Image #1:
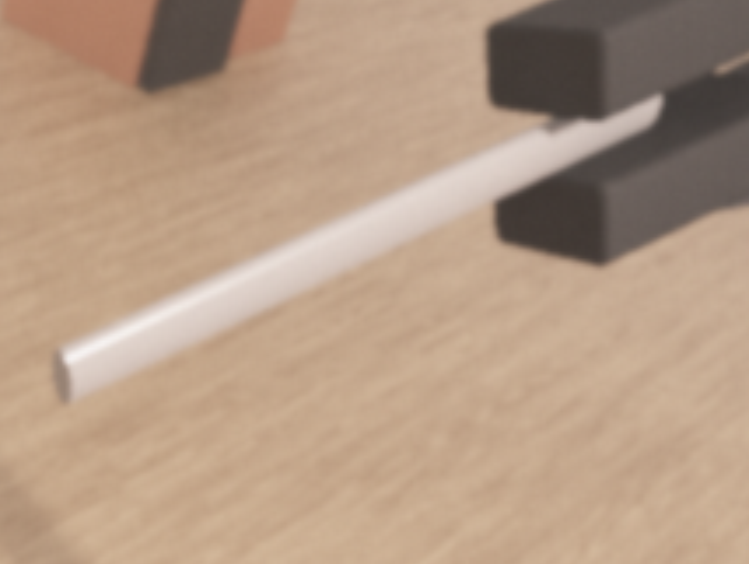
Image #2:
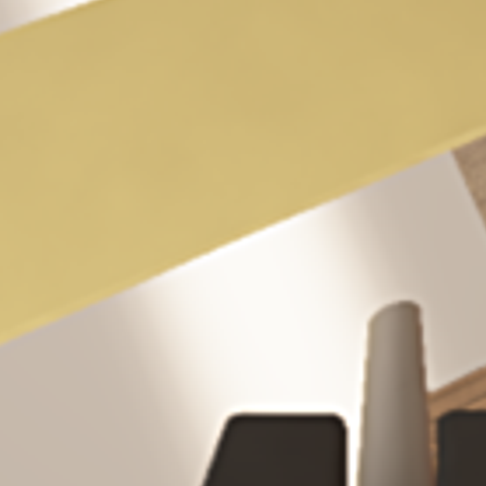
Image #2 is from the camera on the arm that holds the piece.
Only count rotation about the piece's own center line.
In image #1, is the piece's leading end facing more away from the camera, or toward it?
toward
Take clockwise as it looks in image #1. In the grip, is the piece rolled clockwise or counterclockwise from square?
clockwise
